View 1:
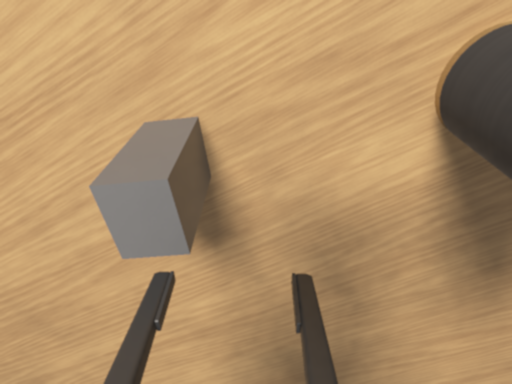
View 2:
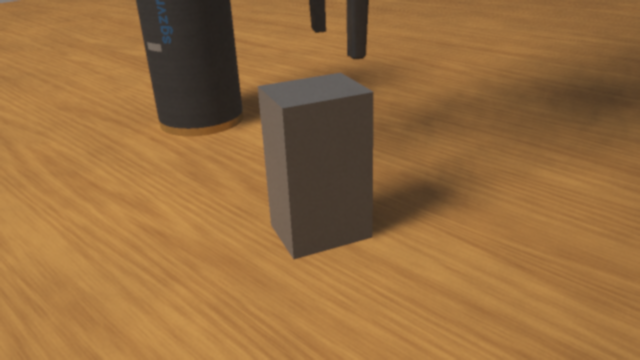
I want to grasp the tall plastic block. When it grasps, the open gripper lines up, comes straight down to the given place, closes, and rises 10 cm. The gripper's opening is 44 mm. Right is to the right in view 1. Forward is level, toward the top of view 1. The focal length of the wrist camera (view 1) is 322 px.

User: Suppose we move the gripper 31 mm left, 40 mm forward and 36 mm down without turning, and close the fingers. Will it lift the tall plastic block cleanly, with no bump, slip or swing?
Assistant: No
